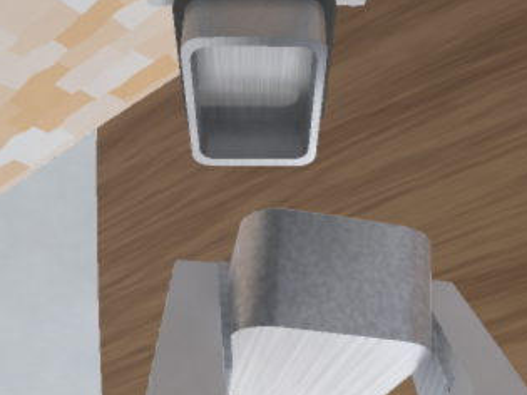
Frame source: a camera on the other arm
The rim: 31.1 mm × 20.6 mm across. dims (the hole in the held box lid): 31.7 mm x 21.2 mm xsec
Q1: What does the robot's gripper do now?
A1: Tilt the held box lid's rear end 4 degrees to the right and 3 degrees nearer to the camera, pivoting on its leading end. Twist it 8 degrees anticlockwise, as seen from its rear end. Shift the held box lid 8.9 mm to the left and 5.0 mm nearer to the camera. Then slide it straight on.
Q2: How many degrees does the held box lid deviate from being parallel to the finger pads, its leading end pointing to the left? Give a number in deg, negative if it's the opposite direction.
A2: -3
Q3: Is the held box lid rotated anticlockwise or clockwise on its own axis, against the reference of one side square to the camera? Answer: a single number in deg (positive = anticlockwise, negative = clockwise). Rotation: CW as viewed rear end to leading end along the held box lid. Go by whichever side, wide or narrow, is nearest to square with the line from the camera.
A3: -11
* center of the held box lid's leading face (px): (316, 272)
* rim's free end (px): (253, 107)
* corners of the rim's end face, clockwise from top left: (178, 37), (328, 38), (314, 166), (194, 165)
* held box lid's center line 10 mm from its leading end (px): (313, 338)
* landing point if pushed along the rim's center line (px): (311, 126)
